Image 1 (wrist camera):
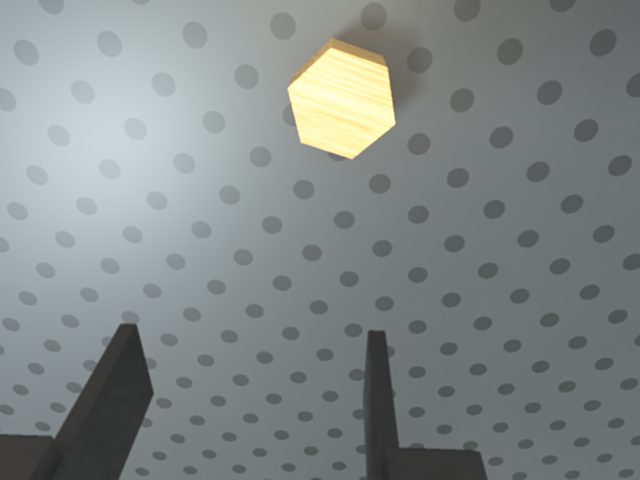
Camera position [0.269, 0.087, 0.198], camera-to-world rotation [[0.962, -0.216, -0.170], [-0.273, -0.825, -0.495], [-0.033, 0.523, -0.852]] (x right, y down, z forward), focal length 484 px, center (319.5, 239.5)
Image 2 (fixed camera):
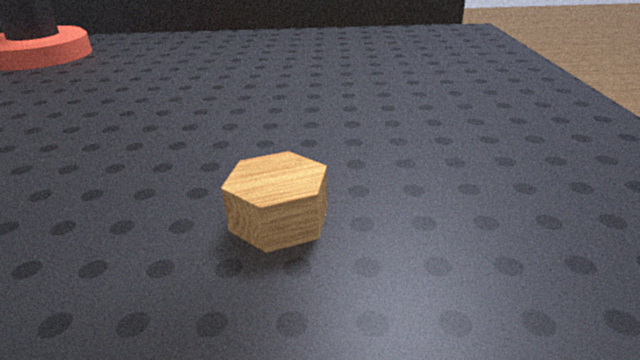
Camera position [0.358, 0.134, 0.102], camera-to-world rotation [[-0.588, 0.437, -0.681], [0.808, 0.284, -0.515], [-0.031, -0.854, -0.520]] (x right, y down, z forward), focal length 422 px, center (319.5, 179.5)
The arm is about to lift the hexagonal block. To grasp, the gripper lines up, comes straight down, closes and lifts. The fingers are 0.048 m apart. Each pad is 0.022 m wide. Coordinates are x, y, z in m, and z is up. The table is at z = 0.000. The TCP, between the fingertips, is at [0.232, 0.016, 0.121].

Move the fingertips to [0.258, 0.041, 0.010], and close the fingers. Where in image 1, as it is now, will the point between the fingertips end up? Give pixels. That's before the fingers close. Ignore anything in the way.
[340, 87]

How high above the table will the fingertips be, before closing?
0.010 m

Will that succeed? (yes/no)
yes
